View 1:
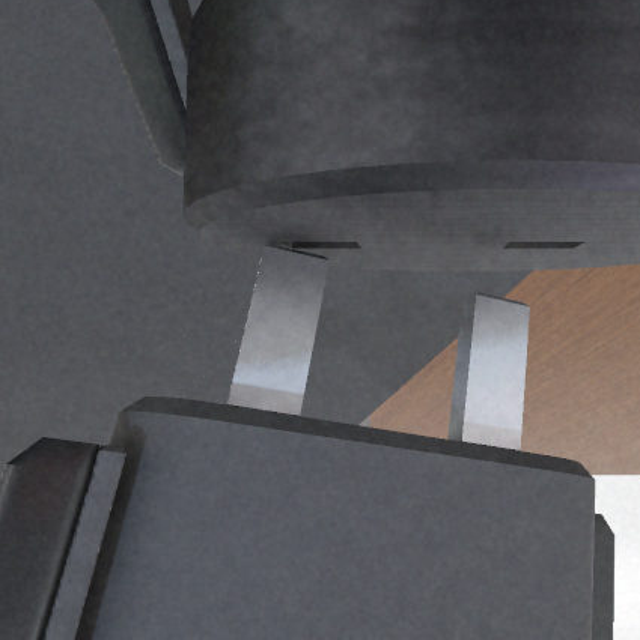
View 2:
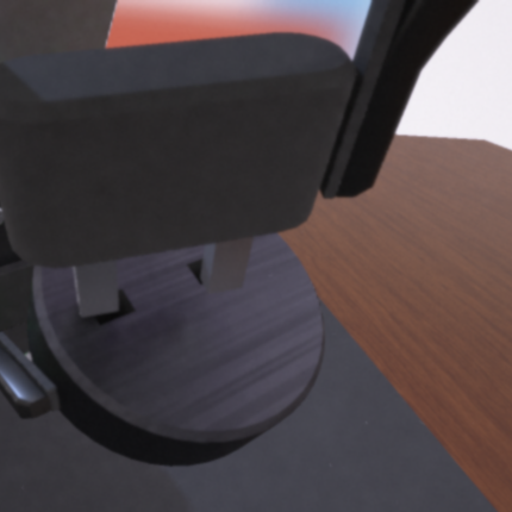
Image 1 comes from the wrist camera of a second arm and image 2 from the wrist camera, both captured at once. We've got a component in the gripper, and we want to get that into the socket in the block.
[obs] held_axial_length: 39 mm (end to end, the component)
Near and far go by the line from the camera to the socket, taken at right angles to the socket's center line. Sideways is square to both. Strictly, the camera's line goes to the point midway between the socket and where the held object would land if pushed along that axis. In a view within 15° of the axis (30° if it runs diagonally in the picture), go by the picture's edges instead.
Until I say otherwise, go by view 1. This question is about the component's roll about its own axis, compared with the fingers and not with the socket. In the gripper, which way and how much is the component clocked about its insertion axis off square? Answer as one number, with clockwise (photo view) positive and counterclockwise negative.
-13°

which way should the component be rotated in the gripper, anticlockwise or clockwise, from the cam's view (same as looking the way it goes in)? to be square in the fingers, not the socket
clockwise

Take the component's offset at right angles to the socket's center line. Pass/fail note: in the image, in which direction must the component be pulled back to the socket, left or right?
Right

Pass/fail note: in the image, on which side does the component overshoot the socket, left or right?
Left

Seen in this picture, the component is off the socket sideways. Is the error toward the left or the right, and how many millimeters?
Toward the left, 3.3 mm

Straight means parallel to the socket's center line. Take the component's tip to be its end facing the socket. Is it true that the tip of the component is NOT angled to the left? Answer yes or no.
yes

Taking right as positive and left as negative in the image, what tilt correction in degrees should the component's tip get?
-7°

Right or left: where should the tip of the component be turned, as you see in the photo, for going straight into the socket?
left

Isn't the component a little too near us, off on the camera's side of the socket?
No

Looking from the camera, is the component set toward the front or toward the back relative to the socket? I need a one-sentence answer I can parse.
It is set toward the back.

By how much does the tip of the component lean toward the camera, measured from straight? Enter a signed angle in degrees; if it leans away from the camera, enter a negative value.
-16°

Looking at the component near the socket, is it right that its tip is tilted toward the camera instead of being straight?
No

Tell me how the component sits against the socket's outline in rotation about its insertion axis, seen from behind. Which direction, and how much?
Clockwise, 19 degrees

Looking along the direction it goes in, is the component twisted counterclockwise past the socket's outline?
No.

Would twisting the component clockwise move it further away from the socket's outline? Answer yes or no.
Yes
